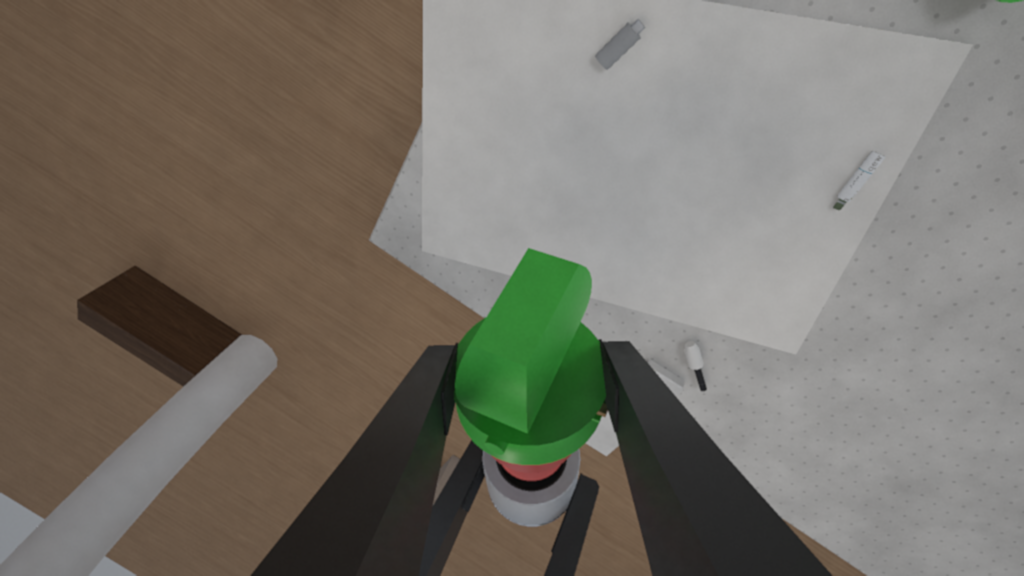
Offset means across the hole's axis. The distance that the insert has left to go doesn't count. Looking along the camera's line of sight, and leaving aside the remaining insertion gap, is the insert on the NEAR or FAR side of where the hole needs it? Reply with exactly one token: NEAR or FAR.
NEAR
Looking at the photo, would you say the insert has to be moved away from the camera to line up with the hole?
Yes
